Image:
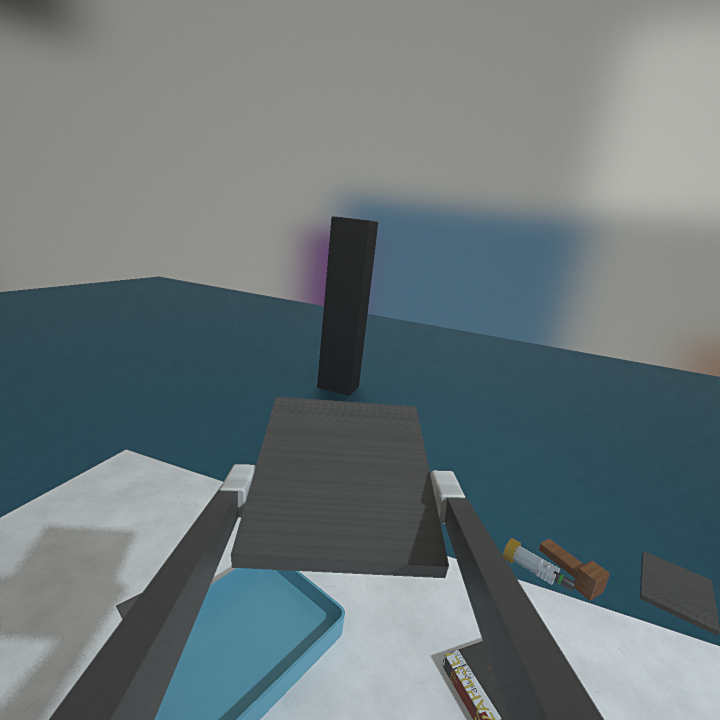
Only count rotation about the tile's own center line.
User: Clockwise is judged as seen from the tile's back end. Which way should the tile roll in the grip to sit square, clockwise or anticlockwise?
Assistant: anticlockwise

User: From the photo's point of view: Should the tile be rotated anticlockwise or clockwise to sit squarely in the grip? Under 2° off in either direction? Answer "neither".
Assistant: anticlockwise

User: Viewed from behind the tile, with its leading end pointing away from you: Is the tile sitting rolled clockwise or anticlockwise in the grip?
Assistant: clockwise

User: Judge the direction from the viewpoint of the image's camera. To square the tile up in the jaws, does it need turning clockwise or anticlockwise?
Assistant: anticlockwise
